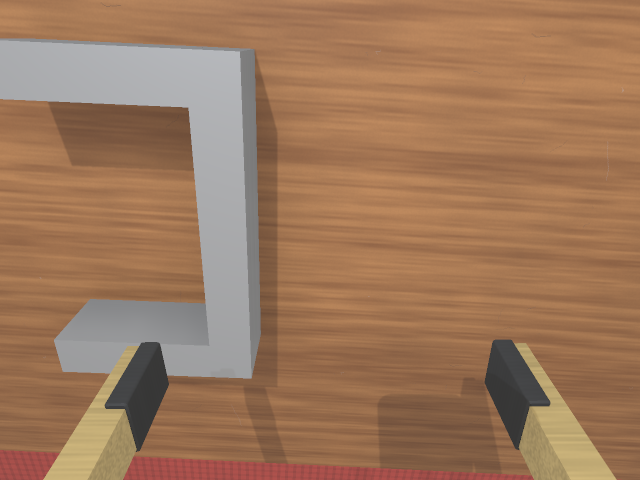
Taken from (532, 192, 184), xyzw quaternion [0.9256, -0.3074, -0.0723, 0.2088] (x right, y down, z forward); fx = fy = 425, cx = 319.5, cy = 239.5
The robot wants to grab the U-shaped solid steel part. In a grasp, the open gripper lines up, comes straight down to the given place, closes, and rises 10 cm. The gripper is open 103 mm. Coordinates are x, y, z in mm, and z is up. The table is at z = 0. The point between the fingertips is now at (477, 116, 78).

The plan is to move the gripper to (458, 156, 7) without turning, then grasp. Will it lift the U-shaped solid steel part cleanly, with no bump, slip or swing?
Yes

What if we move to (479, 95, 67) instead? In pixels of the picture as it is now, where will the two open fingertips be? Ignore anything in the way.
(223, 376) and (509, 374)
